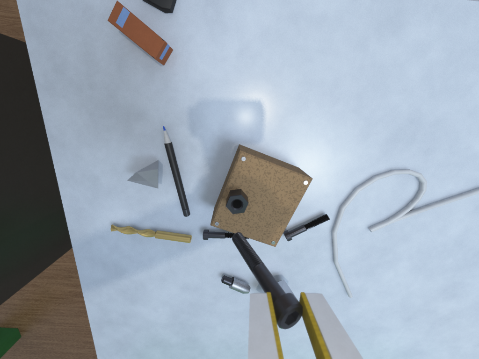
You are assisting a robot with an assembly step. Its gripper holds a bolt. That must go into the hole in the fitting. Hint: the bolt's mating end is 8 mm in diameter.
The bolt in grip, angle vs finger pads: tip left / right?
Left
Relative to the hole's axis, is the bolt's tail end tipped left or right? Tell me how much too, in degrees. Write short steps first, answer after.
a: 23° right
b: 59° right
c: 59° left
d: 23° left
Tip at (237, 237)
50 mm back along its center line: (283, 305)
If it were straight, that would be at (238, 314)
The difference has a component of 46.2 px right
At about 2.4 px/mm, that's 46.2 / 2.4 = 19.3 mm
Its tail end leans asin(19.3 / 50) = 23° that way, so its tip points left
=> a
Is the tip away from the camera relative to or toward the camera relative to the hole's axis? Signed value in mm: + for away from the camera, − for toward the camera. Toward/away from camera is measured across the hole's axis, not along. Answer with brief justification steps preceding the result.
Tip at (237, 237), hole at (237, 204)
Gap along the axis ≈ 40.6 mm
Pushed straight in, it lands at (236, 208)
Its miss has a component of 3.4 px away from the camera
Scale that way ≈ 1.03 px/mm
Offset = 3.4 / 1.03 = 3.3 mm
=> 3.3
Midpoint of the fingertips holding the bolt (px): (284, 298)
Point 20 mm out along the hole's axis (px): (237, 216)
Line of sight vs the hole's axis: 27°
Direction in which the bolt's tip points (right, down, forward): [-0.38, -0.29, 0.88]
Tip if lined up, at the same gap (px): (237, 232)
